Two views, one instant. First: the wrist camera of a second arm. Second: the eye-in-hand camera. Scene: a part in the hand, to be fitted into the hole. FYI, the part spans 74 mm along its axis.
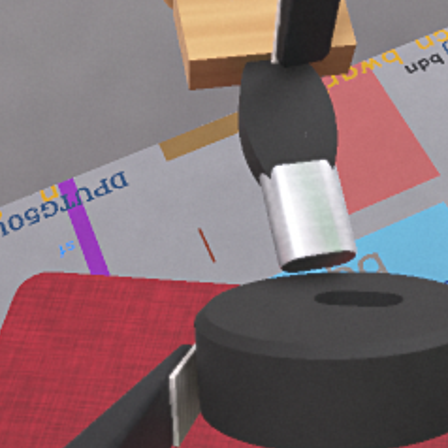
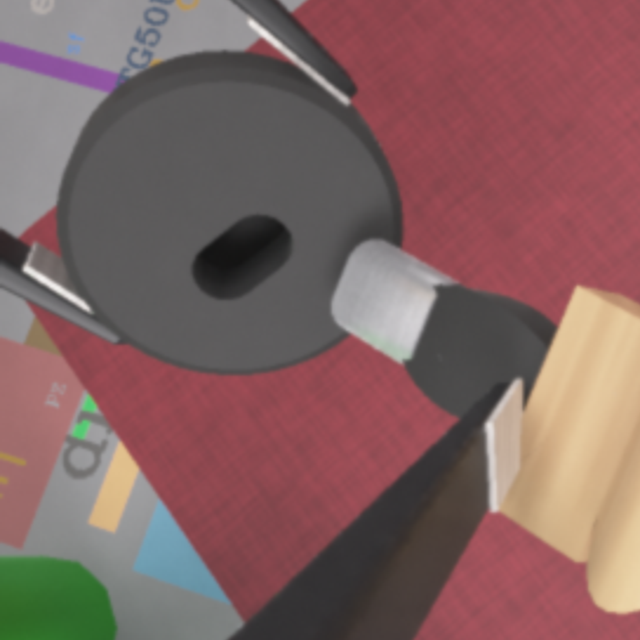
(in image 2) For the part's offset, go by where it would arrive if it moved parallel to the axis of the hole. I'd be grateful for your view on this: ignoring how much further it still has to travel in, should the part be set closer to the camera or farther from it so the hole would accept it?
closer

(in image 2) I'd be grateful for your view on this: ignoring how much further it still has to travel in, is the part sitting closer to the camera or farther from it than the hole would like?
farther

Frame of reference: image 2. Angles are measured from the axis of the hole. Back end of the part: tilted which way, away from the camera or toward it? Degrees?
Away from the camera, 14.9°

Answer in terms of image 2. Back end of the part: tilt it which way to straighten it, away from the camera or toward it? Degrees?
Toward the camera, 14.9°

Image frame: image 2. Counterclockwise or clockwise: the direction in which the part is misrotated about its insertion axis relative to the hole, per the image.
counterclockwise

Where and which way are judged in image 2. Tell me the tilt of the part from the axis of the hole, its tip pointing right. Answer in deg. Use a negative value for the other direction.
-31.2

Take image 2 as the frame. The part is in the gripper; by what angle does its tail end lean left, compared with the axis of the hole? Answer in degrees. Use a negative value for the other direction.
-31.2
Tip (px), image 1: (319, 261)
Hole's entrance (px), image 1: (358, 298)
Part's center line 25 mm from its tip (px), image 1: (289, 137)
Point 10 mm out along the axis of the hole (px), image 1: (357, 239)
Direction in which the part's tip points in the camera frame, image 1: [0.25, 0.93, -0.26]
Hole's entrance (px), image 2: (243, 257)
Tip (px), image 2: (360, 282)
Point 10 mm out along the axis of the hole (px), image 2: (244, 280)
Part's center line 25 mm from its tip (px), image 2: (476, 350)
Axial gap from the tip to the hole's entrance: 2.9 mm
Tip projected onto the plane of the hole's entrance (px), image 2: (358, 275)
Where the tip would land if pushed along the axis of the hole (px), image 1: (319, 277)

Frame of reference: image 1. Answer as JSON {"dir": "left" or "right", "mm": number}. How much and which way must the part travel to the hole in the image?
{"dir": "right", "mm": 6.6}
